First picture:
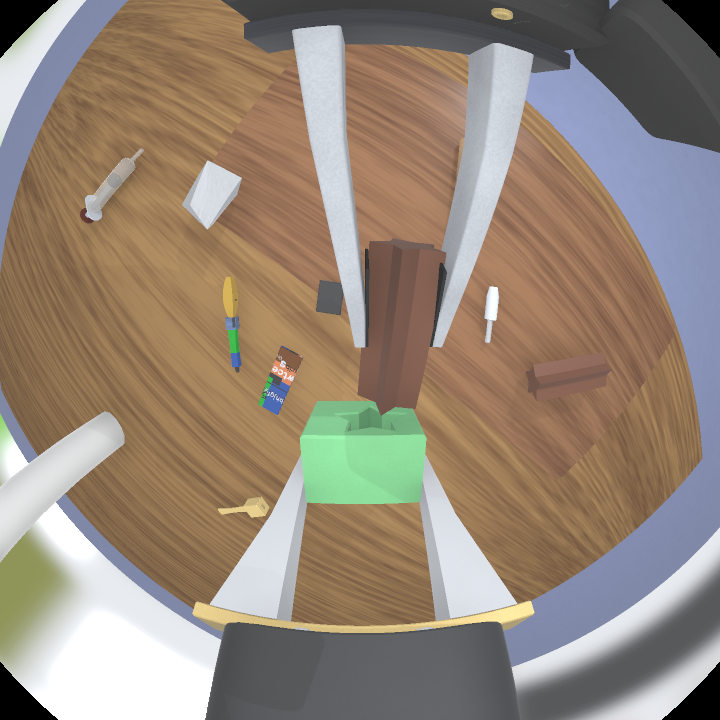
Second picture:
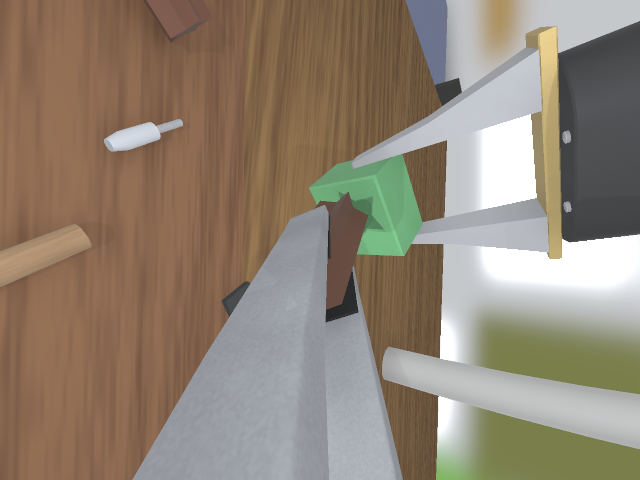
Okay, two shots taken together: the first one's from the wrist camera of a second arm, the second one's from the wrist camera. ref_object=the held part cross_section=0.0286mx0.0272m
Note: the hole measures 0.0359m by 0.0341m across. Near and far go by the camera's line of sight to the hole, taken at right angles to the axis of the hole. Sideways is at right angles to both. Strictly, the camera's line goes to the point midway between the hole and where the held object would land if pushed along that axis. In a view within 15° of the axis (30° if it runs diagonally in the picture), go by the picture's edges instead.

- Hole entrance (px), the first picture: [370, 417]
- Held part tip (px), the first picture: [388, 396]
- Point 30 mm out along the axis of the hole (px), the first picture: [371, 358]
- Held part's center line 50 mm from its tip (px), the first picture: [402, 298]
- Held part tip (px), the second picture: [342, 214]
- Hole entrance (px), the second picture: [356, 216]
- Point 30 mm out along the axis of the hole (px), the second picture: [330, 246]
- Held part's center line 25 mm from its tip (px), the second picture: [331, 235]
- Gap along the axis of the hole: 1.14 cm
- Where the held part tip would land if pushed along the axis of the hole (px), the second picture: [351, 204]
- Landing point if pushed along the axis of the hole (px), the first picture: [387, 418]
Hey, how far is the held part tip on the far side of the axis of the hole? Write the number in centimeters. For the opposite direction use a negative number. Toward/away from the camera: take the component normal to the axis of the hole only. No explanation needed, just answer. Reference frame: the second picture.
-0.51
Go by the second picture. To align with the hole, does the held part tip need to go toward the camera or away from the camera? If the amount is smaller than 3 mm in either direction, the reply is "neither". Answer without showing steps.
Away
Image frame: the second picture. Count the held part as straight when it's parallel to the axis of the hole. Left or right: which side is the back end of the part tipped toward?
Right
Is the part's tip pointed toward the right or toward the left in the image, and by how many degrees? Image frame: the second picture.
Toward the left, 8°
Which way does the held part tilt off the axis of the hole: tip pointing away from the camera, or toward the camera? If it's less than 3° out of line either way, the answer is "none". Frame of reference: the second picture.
Away
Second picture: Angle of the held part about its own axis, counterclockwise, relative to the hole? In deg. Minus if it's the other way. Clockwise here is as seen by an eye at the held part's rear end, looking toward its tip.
20
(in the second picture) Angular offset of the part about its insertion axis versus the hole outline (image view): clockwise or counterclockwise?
counterclockwise
